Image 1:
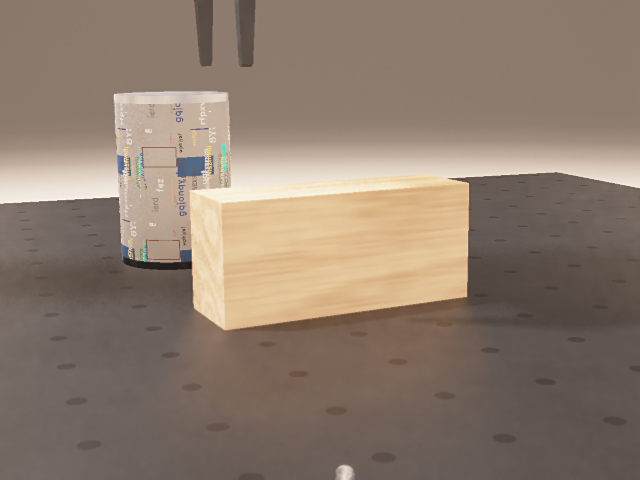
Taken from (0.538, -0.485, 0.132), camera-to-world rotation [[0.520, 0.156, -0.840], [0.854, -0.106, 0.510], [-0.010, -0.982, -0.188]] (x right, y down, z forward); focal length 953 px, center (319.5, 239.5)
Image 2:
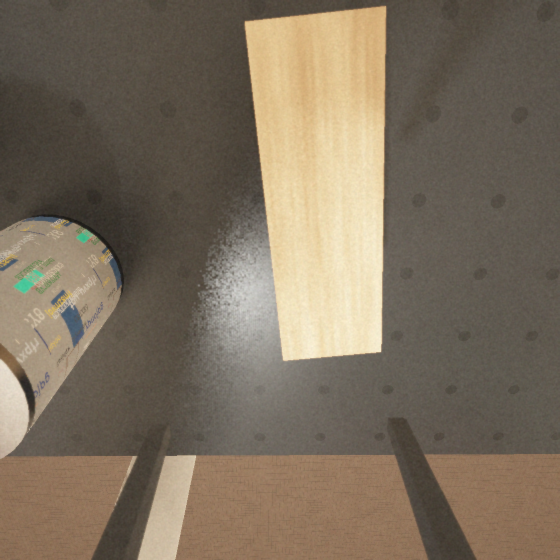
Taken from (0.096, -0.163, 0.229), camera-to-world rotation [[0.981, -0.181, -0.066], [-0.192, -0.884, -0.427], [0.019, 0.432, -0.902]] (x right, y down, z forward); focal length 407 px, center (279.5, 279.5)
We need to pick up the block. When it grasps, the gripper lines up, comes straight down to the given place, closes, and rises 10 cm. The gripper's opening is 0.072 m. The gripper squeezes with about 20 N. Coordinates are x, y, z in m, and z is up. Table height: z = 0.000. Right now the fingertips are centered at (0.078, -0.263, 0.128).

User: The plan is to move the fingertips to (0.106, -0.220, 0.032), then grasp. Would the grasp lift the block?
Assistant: Yes.

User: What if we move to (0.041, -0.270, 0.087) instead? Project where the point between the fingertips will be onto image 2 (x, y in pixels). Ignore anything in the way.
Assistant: (198, 378)

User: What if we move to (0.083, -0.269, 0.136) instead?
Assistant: (298, 455)

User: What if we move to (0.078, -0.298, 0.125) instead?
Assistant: (297, 488)

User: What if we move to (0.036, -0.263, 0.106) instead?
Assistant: (171, 399)

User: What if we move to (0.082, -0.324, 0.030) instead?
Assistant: (302, 376)

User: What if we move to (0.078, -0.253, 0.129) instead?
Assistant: (272, 404)

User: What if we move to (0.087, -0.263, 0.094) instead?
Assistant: (301, 357)

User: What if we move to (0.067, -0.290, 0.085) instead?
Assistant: (264, 401)
